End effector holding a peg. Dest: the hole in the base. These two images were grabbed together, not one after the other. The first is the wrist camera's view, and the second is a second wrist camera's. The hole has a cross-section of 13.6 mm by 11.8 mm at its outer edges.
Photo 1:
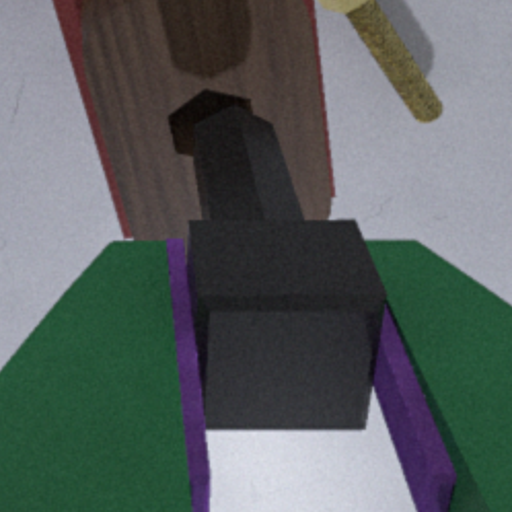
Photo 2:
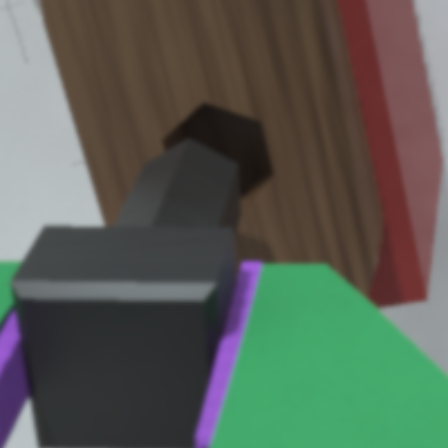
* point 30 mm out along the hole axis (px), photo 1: [255, 297]

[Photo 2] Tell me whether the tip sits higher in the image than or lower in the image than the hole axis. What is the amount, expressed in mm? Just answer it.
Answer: 1.7 mm lower

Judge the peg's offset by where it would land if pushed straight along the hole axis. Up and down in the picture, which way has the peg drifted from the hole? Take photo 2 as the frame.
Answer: Down
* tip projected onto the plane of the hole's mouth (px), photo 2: [204, 173]

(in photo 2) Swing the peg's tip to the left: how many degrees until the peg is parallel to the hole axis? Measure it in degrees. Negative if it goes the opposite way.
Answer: -3
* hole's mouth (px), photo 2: [218, 159]

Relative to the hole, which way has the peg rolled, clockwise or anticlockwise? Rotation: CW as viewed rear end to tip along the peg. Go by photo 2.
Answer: clockwise

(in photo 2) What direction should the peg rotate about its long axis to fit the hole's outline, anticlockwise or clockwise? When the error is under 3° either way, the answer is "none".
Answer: anticlockwise
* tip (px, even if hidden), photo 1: [231, 140]

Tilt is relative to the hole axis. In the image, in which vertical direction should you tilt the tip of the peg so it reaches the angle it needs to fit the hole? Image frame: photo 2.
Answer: Down

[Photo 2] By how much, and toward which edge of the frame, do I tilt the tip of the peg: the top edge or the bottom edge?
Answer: 7° toward the bottom edge
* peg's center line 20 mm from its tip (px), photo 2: [161, 270]
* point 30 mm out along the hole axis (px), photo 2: [152, 249]
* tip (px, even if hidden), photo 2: [194, 187]
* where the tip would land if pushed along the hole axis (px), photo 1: [225, 116]
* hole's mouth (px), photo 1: [212, 126]

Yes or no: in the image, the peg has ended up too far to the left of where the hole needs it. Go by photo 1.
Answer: No
